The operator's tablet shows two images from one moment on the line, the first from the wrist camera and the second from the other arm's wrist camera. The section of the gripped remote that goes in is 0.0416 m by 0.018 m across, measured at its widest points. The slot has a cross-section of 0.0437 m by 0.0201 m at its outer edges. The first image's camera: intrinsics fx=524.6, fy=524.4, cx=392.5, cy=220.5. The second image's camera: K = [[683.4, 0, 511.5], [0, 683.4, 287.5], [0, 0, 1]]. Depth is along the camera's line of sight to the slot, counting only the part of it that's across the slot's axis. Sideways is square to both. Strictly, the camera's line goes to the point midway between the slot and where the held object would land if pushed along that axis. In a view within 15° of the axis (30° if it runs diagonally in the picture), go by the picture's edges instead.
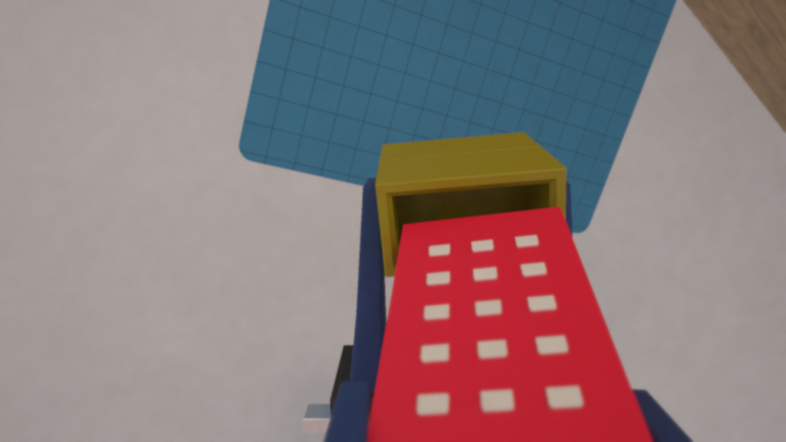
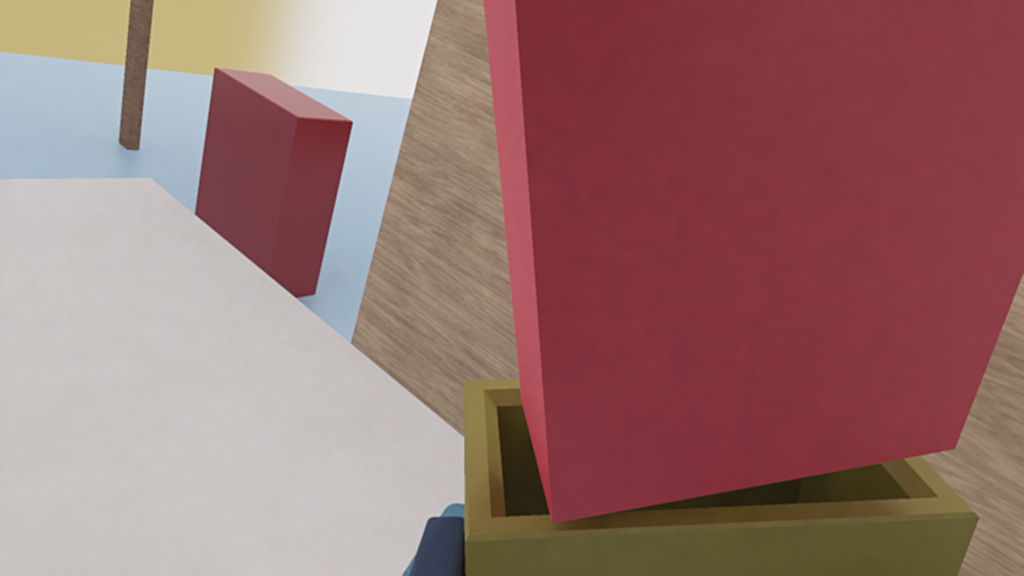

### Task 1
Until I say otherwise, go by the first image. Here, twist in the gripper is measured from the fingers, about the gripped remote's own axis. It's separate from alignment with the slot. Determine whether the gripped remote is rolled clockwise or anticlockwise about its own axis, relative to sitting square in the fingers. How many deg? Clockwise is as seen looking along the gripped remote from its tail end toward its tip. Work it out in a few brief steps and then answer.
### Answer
Across its tip, its midline runs from (412, 250) to (556, 234)
Square in the fingers, that would run from (411, 236) to (555, 248)
So it's rolled about 12° anticlockwise
So: 12° anticlockwise
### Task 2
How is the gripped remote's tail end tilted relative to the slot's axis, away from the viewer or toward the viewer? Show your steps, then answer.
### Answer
Tip at (483, 242)
50 mm back along its center line: (495, 374)
If it were straight, that would be at (521, 343)
The difference has a component of 24.4 px away from the viewer
At about 4.46 px/mm, that's 24.4 / 4.46 = 5.5 mm
Its tail end leans asin(5.5 / 50) = 6° that way, so its tip points toward the viewer
So: Away
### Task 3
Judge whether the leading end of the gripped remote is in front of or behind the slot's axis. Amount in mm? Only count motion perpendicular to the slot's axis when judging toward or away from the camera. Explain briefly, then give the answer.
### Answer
The first image: tip at (483, 242), slot at (472, 225)
The second image: tip at (720, 428), slot at (686, 437)
Let g be the gap along the axis, d the offset away from the first image's camera, and s the offset to the right in the first image
s ≈ 1.1 mm
In the first image it looks 5.5 mm out along the axis: 0.37 g + 0.93 d - 0.01 s = 5.5
In the second image it looks 1.6 mm out along the axis: 0.81 g - 0.46 d + 0.36 s = 1.6
Solving: g = 4.0 mm, d = 4.4 mm
So: 4.4 mm behind
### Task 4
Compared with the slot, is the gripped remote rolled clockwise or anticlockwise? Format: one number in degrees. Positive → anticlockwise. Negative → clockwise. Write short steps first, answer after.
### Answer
Across its tip, its midline runs from (412, 250) to (556, 234)
Matched to the slot, that would run from (412, 245) to (556, 239)
So it's rolled about 5° anticlockwise
So: 5
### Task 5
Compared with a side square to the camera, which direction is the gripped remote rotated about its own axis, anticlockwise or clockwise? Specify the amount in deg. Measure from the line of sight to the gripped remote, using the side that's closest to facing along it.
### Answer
1° anticlockwise
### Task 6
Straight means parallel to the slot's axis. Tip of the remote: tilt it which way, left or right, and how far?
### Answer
8° to the left
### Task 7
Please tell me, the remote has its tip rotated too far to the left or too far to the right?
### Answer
Too far to the right.
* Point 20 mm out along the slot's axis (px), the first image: (482, 253)
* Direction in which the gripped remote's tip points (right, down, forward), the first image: [0.10, -0.48, 0.87]
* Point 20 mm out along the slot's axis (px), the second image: (707, 282)
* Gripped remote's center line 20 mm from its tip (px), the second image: (739, 276)
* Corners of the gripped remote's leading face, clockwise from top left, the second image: (532, 409), (848, 356), (936, 450), (561, 519)
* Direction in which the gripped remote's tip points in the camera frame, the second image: [0.08, 0.83, 0.55]
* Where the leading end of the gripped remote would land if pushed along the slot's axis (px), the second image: (716, 457)
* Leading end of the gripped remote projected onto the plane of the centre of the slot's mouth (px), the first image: (481, 237)
